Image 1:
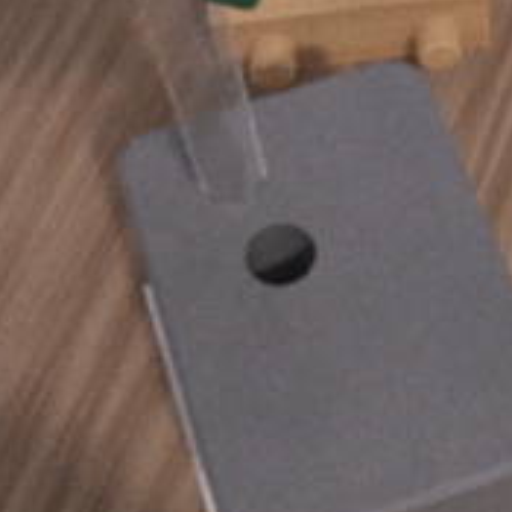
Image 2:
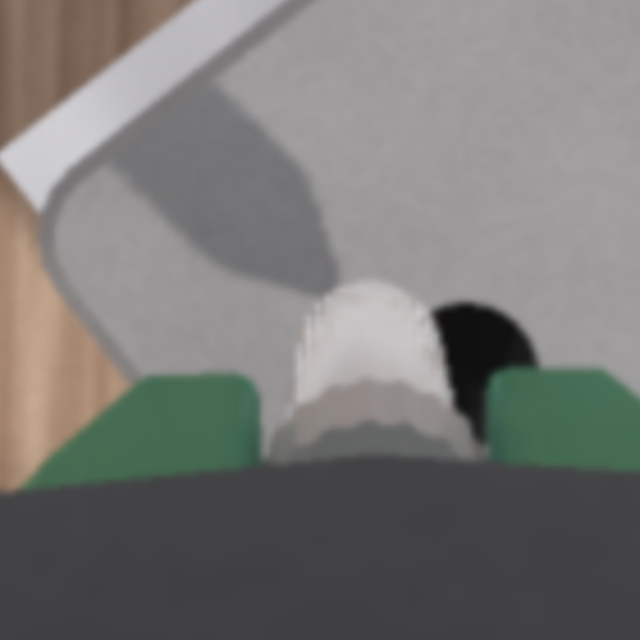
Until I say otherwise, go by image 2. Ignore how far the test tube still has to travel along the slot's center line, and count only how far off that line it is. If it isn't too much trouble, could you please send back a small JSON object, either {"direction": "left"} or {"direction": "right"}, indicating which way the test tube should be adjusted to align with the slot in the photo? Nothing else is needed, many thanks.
{"direction": "right"}
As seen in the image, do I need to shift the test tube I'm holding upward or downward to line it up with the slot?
downward
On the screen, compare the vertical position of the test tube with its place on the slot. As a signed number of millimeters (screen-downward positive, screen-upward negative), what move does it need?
+3.4 mm
